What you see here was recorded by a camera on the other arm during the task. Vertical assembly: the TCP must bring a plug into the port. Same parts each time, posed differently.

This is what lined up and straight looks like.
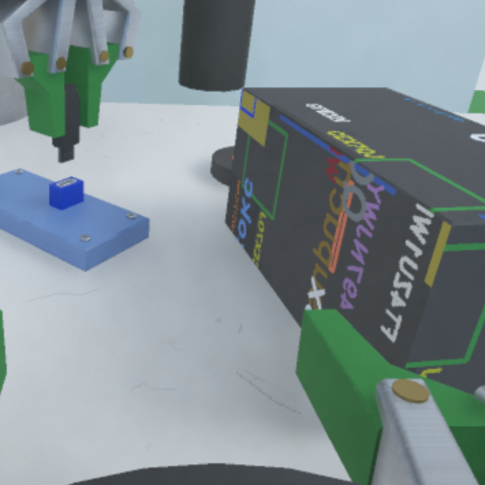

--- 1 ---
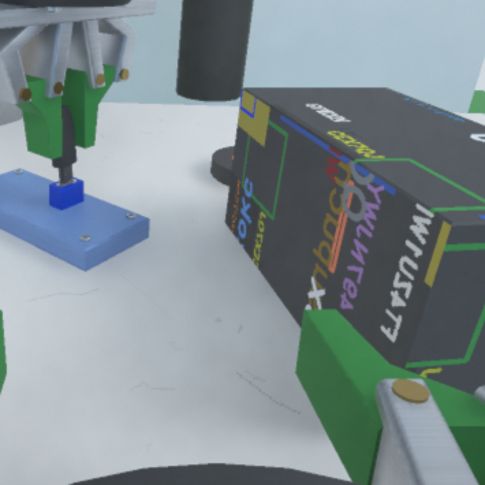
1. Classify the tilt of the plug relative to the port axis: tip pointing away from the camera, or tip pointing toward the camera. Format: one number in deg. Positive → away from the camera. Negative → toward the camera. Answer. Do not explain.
-5
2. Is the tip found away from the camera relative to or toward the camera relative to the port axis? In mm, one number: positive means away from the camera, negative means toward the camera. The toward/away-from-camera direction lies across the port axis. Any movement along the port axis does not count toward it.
0.0
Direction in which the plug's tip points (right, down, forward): [0.06, 0.93, 0.36]

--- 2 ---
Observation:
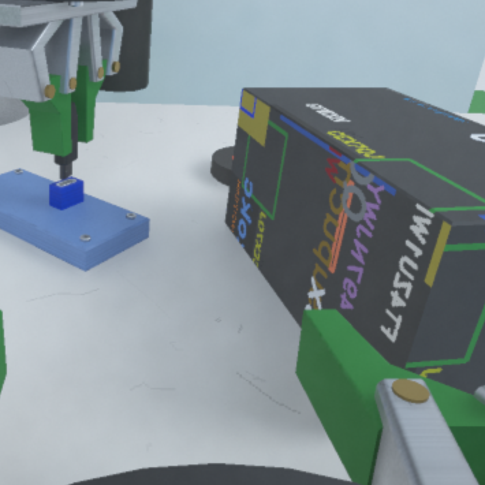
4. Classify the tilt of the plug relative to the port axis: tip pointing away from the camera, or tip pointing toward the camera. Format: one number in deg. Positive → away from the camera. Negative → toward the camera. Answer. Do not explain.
0
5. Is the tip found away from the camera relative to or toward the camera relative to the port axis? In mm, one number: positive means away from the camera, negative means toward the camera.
0.0
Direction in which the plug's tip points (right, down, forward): [-0.03, 0.90, 0.43]

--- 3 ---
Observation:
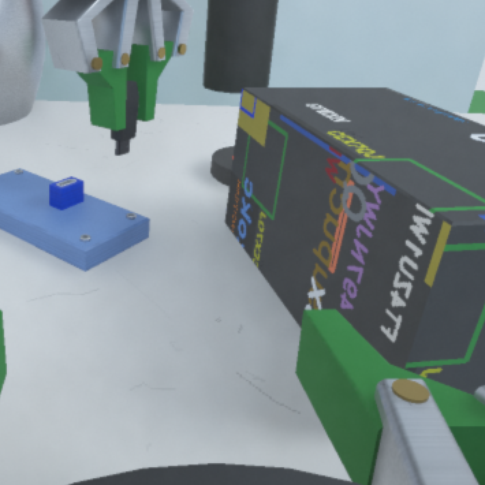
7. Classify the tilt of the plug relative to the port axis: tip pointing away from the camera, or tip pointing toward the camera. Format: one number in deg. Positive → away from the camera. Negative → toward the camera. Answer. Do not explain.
-2
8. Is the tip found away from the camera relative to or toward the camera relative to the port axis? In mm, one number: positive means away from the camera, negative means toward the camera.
+10.9
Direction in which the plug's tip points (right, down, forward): [-0.06, 0.91, 0.40]

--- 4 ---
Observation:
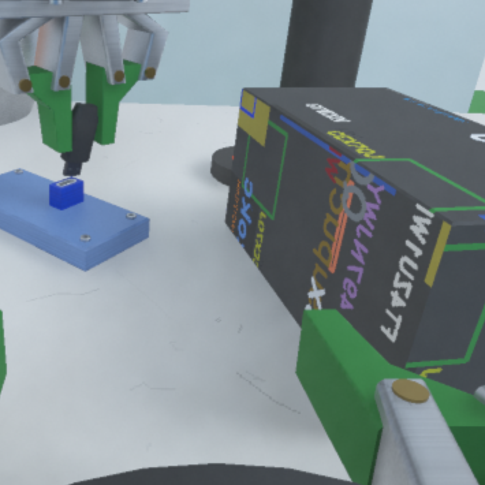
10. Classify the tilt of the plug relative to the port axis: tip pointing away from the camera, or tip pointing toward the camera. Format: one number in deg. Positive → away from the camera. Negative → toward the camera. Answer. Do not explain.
+2
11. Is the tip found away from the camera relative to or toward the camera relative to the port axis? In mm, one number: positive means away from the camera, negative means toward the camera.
+0.9
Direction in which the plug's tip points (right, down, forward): [-0.23, 0.87, 0.43]

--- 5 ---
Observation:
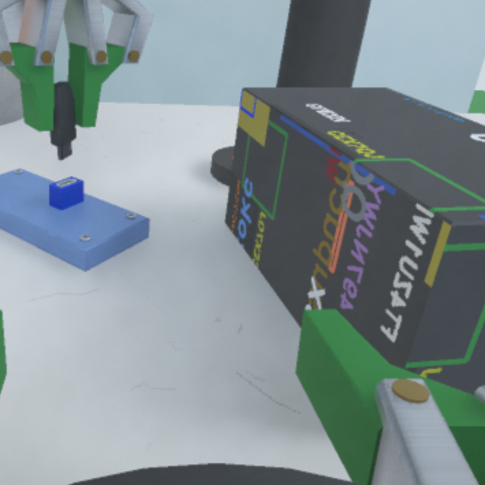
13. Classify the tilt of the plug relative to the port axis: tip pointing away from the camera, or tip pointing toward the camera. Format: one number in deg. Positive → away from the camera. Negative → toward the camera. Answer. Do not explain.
+4
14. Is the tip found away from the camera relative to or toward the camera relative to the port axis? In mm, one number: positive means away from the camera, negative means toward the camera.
+2.2
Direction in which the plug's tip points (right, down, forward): [0.03, 0.87, 0.49]

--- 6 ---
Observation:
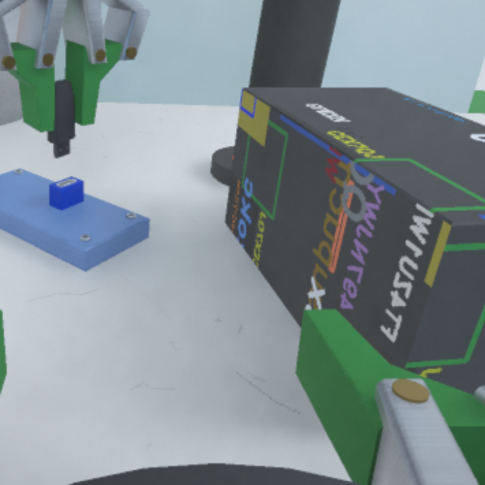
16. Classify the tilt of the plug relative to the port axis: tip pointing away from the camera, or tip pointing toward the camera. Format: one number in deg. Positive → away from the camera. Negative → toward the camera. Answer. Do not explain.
+3
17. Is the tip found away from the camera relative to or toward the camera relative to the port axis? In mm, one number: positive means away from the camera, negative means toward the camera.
+2.8
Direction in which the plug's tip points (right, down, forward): [-0.01, 0.88, 0.48]

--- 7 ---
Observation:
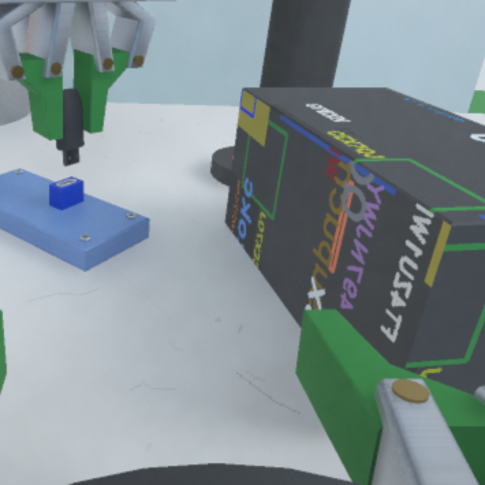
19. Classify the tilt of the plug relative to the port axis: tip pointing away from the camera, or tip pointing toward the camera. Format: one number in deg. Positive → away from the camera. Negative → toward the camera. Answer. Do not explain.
-4
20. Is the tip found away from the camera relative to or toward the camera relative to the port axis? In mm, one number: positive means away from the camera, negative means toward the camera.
+2.1
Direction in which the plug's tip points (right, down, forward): [0.04, 0.92, 0.38]
